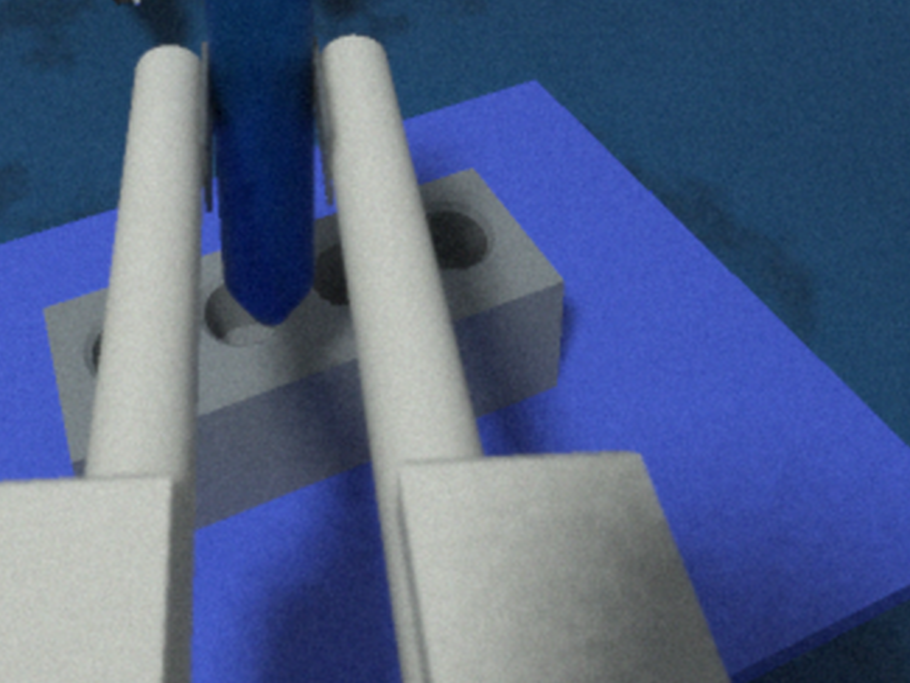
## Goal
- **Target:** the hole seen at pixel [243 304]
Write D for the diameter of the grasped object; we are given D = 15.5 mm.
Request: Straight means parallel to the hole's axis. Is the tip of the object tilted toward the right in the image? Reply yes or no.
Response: no
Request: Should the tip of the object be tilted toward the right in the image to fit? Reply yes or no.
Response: yes
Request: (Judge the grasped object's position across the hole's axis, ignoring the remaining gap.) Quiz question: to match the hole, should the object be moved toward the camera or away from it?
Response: Away from it
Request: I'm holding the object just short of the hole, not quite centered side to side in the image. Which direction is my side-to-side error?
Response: Rightward.
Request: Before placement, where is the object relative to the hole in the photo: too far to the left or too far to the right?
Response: It's too far to the right.
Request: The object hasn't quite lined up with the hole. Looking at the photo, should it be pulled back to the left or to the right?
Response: It should be pulled back to the left.
